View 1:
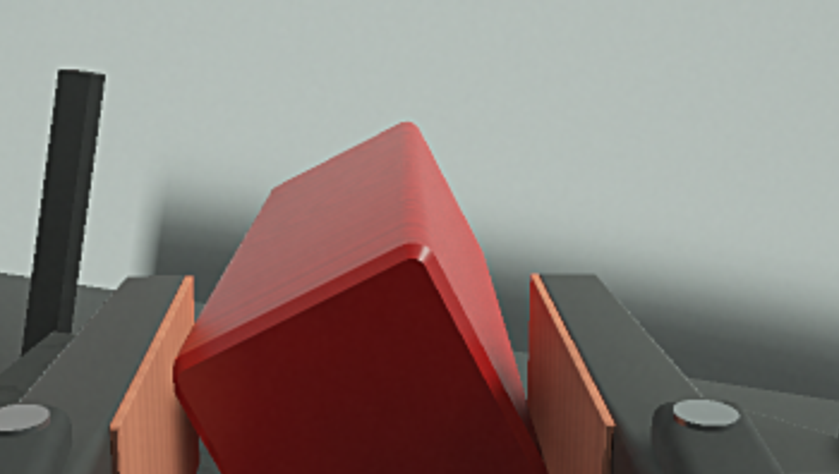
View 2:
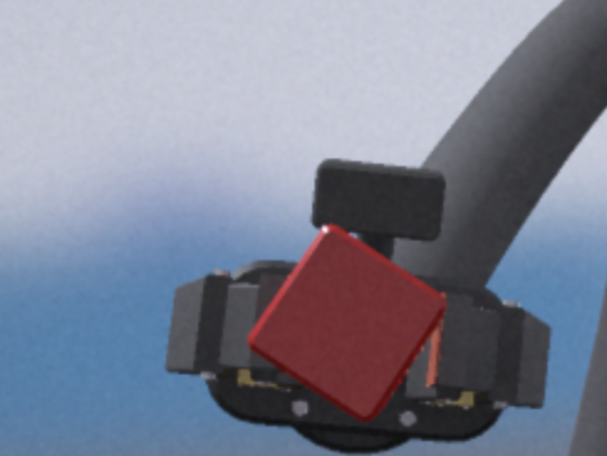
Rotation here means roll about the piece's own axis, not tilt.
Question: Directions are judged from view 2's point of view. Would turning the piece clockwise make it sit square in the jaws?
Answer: No
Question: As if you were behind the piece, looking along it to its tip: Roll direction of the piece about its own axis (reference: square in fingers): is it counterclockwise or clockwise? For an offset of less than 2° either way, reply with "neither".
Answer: Counterclockwise
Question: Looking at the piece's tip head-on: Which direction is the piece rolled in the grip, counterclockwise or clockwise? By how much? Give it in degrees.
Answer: Clockwise, 27°
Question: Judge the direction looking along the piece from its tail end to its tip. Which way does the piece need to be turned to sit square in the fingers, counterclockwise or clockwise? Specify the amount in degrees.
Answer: Clockwise, 27°
